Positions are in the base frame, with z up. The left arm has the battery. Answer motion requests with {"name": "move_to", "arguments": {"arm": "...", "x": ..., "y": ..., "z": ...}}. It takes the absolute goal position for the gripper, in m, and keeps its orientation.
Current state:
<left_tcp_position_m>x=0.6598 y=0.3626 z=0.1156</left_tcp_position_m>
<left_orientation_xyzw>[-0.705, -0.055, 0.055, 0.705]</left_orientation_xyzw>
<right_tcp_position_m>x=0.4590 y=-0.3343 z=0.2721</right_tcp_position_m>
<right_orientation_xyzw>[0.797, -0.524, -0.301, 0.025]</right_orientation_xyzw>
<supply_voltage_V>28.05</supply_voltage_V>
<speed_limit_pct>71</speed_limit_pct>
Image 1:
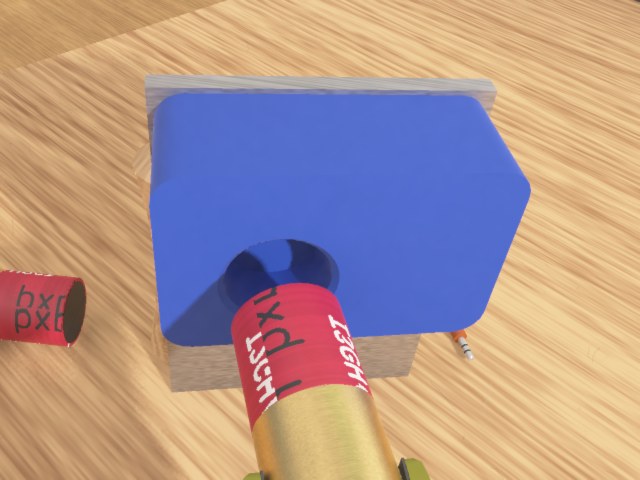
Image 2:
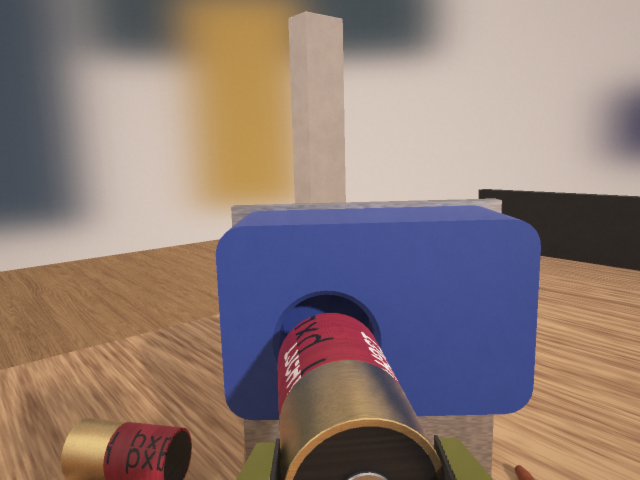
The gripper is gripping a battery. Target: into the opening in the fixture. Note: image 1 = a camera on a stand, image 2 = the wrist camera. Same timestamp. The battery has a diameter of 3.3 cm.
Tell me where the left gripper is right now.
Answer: x=0.6598 y=0.3626 z=0.1156
